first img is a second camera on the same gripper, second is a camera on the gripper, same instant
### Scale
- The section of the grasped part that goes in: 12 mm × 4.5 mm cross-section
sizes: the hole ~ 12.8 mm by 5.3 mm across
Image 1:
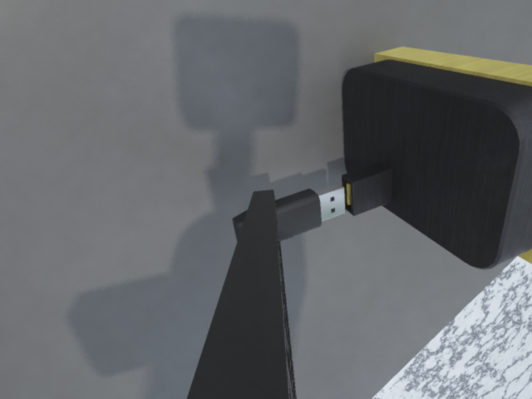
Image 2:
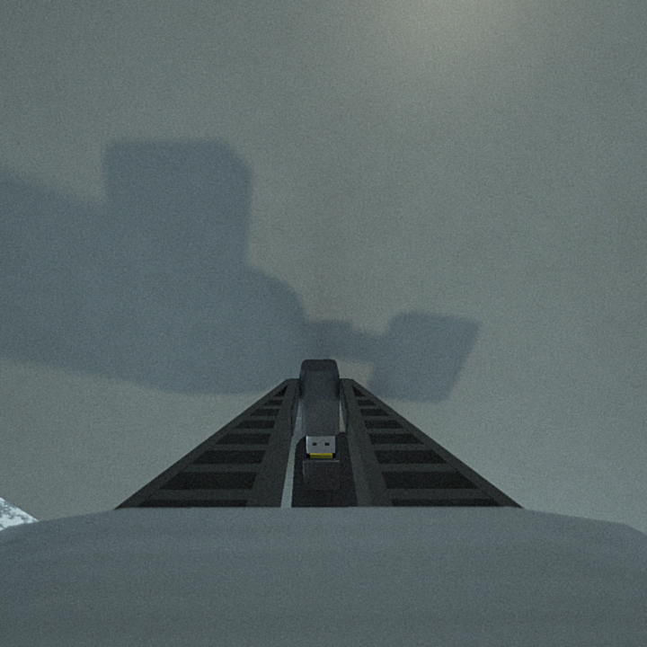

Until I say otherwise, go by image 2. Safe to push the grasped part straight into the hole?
Yes. It's lined up and straight, so slide it straight in.
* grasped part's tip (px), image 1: (342, 197)
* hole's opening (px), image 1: (347, 195)
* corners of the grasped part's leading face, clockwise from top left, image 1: (338, 182), (344, 187), (345, 212), (339, 208)
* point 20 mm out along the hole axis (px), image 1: (303, 211)
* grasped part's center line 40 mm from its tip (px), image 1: (249, 231)
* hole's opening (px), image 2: (321, 453)
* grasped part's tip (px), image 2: (321, 449)
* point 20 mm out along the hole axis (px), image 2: (320, 419)
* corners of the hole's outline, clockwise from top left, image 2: (306, 449), (335, 448), (336, 458), (306, 458)
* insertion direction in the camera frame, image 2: [0.01, 0.86, 0.50]
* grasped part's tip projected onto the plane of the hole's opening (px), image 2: (321, 453)
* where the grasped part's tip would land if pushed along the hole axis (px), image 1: (347, 195)
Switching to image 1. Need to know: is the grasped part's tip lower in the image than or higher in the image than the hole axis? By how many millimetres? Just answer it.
0.0 mm
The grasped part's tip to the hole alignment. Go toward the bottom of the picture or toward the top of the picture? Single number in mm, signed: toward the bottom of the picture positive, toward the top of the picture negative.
0.0
